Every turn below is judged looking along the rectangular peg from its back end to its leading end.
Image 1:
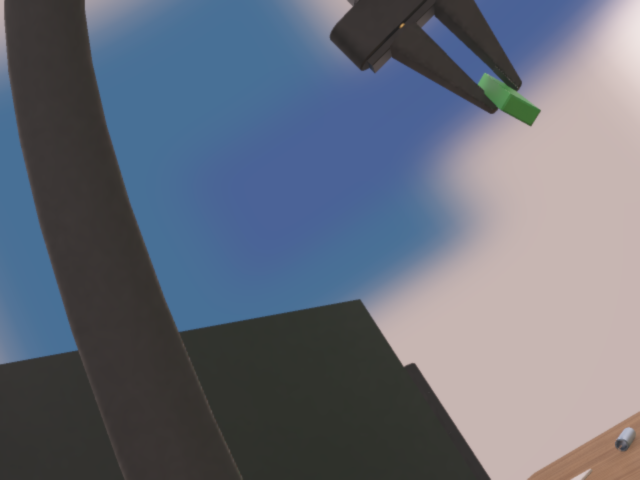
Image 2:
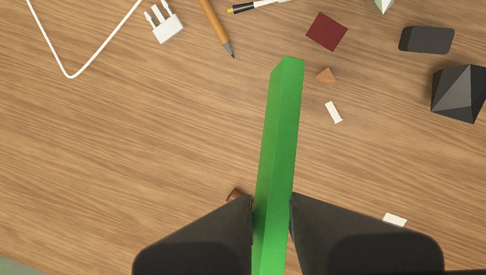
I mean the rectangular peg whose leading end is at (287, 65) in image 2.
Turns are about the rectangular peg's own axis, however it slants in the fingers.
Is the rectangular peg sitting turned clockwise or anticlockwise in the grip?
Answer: clockwise
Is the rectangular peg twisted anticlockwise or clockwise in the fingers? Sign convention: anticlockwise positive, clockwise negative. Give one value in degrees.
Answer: -19
